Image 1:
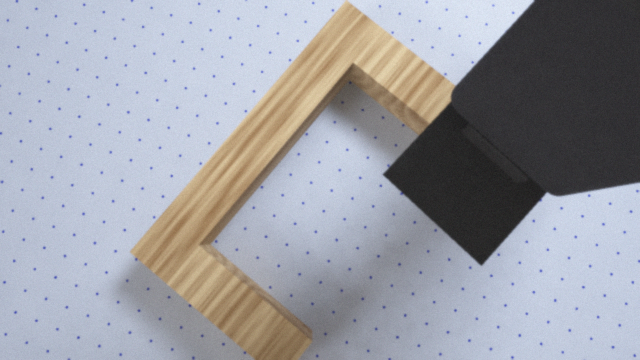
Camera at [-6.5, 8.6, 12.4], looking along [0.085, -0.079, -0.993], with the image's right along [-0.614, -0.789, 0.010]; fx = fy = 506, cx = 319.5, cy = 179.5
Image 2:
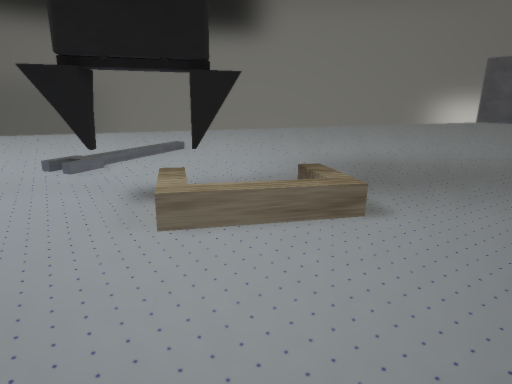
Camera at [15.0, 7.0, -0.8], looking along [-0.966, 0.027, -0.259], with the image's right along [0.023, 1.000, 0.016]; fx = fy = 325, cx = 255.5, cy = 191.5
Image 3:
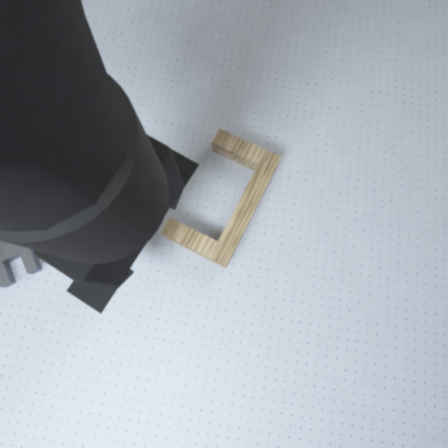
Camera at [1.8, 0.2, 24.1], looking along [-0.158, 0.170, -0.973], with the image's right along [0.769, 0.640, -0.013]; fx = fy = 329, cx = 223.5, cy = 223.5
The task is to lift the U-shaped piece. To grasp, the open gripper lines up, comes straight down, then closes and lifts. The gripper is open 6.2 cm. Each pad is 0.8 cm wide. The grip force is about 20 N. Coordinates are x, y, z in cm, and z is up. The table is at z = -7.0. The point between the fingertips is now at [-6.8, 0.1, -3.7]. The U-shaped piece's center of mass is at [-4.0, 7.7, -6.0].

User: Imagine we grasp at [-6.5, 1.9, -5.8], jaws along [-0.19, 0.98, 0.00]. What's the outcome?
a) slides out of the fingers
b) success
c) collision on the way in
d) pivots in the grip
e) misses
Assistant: b
